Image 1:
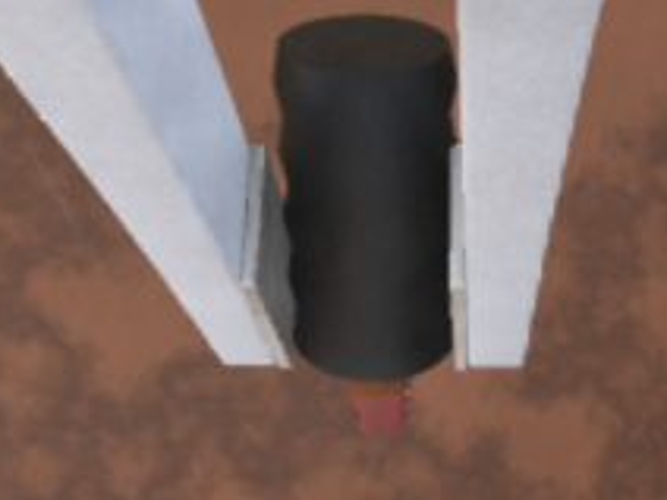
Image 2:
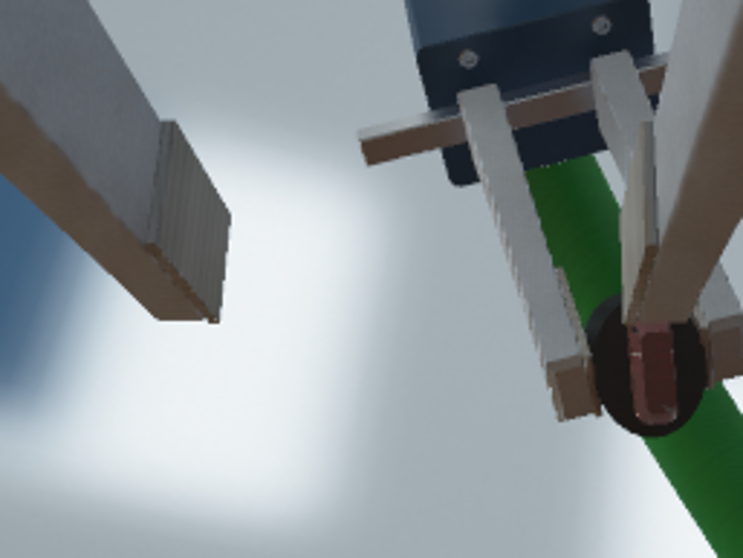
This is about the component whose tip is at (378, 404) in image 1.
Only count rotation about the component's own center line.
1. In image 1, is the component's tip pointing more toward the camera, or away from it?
Away

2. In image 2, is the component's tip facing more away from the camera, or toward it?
Toward

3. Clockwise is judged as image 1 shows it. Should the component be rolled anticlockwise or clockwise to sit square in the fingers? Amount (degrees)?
Clockwise, 9°

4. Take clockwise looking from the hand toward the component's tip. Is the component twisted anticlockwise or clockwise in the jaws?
Anticlockwise

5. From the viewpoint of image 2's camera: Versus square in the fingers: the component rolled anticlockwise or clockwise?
Clockwise
